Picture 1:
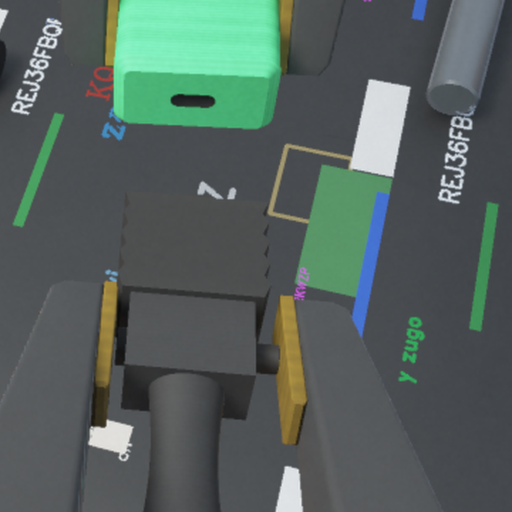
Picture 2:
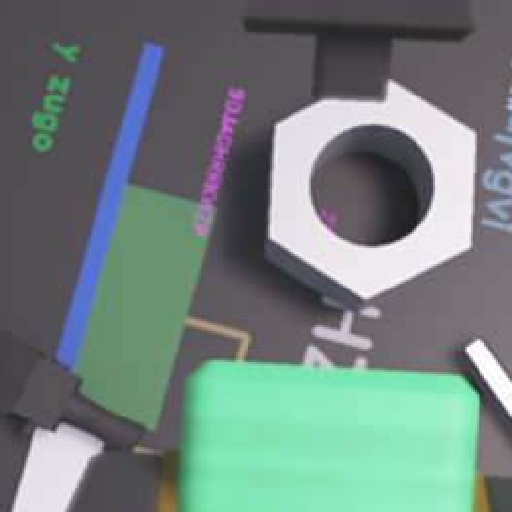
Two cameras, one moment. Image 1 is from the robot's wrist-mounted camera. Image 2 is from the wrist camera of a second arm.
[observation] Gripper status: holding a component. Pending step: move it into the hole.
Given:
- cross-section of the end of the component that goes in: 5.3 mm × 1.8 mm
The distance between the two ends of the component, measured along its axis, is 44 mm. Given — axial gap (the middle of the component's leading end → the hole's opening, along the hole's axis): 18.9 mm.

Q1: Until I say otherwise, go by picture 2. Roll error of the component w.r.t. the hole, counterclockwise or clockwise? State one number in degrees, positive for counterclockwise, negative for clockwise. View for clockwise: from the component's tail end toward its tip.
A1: -2
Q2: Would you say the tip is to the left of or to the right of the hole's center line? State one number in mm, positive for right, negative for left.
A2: 0
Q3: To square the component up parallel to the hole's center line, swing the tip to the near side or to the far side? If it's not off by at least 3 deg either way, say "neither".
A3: near side
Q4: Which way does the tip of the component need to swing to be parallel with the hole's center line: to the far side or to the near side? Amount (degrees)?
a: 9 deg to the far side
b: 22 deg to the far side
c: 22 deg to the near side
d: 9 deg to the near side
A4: d
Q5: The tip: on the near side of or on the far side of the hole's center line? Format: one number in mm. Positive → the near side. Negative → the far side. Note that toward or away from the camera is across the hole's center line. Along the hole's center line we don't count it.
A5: 4
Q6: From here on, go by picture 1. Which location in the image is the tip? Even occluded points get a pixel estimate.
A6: (193, 199)
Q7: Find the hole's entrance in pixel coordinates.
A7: (192, 101)
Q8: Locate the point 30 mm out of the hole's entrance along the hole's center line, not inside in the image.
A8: (185, 299)
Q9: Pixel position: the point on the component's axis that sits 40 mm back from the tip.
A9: (182, 501)
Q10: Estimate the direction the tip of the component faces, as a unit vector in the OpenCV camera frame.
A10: [0.10, -0.74, 0.66]
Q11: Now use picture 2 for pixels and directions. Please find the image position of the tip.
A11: (349, 100)
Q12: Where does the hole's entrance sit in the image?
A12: (331, 371)
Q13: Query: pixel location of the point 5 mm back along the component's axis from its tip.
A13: (355, 27)
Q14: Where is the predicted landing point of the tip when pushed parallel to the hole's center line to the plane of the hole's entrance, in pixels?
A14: (330, 368)
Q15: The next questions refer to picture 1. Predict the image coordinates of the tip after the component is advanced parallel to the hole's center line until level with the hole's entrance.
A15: (197, 79)
